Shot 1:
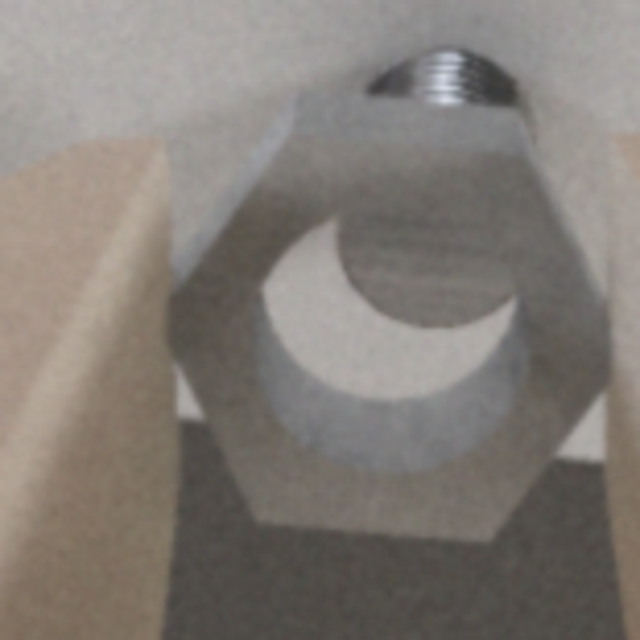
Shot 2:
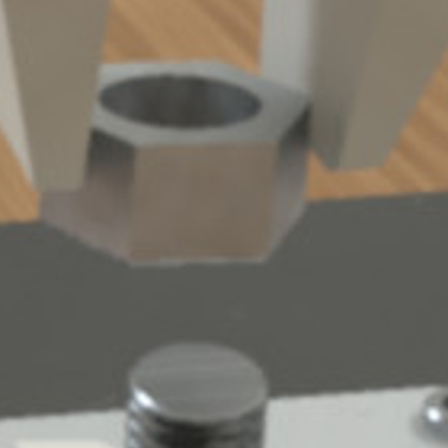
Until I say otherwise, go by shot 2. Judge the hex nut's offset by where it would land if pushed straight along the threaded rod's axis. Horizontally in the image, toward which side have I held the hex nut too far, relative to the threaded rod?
The left.
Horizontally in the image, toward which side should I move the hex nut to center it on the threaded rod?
The right.
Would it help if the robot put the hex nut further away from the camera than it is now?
No
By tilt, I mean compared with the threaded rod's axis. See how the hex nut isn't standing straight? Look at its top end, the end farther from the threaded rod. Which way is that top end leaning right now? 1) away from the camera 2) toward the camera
1
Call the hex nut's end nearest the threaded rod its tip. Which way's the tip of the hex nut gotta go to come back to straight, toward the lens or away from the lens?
Away
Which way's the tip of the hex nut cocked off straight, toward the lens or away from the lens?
Toward
